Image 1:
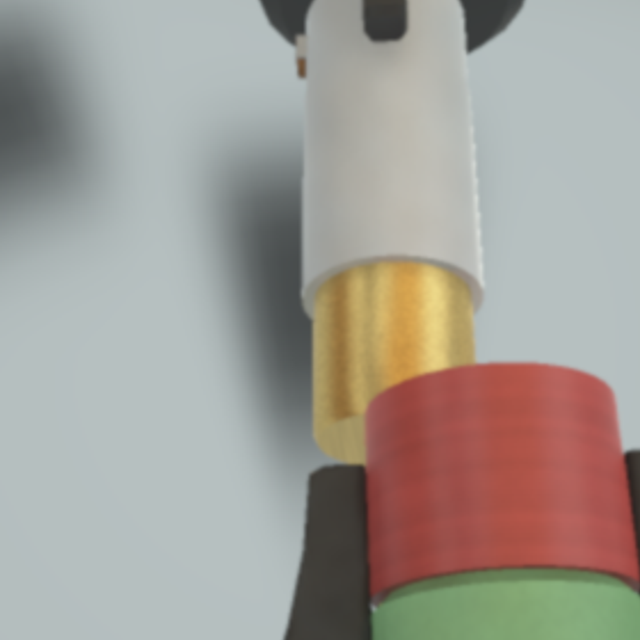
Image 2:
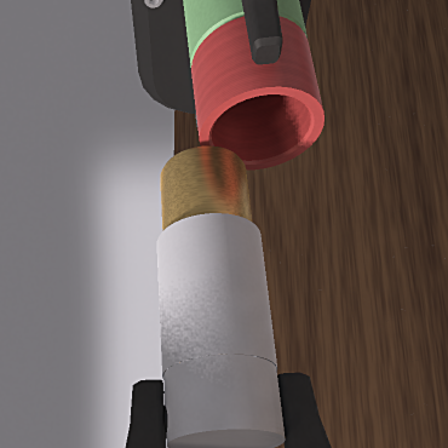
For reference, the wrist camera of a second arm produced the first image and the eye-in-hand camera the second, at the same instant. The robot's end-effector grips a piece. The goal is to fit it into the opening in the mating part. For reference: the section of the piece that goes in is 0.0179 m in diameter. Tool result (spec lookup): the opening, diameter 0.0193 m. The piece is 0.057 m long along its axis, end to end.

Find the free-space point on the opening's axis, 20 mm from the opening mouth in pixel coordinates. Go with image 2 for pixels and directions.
(275, 219)

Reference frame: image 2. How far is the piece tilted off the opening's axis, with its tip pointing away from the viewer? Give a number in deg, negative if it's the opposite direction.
1

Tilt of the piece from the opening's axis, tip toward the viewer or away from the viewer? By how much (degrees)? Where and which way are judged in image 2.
Away, 1°

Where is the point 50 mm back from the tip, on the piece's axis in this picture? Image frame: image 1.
(386, 68)

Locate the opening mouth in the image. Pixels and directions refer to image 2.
(260, 132)

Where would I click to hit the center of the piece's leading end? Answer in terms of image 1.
(396, 441)

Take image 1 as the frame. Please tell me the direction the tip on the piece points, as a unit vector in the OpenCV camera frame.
[0.01, 0.90, -0.44]

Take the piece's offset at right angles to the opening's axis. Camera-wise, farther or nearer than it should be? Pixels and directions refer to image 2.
Farther

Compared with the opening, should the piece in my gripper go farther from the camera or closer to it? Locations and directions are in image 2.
It should go closer to the camera.

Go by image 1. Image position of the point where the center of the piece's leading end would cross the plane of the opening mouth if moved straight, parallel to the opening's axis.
(397, 454)

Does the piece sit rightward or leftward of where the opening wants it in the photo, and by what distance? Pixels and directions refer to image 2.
Leftward, 13 mm

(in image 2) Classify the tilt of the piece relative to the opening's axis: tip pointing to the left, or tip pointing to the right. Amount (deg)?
Right, 1°

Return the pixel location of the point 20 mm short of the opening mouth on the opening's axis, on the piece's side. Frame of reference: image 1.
(473, 231)

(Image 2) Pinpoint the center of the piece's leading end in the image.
(202, 172)

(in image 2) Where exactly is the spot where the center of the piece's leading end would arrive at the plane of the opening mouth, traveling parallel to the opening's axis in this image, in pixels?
(201, 166)

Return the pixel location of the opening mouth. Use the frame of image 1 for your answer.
(488, 411)

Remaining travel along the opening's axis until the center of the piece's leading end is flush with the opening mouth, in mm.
2 mm
